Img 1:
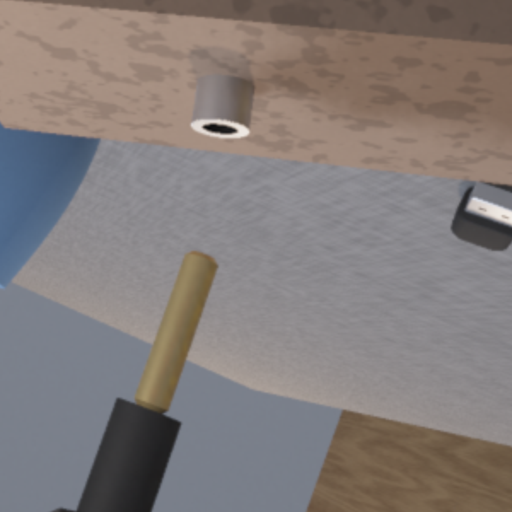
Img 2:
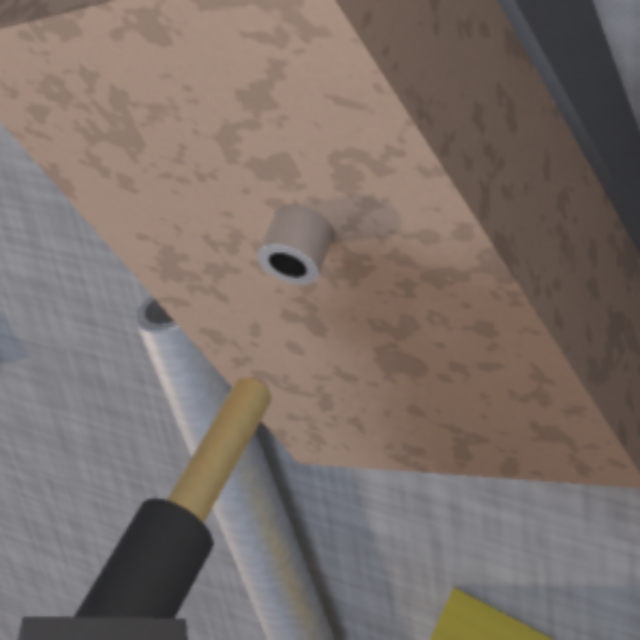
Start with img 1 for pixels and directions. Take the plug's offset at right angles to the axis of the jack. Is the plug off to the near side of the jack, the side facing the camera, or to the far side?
near

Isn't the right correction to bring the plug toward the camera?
No

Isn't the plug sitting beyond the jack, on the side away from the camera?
No

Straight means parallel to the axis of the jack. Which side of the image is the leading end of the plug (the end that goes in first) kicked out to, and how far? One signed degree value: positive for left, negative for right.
-12°

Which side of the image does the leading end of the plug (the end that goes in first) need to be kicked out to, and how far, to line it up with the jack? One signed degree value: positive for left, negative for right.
12°
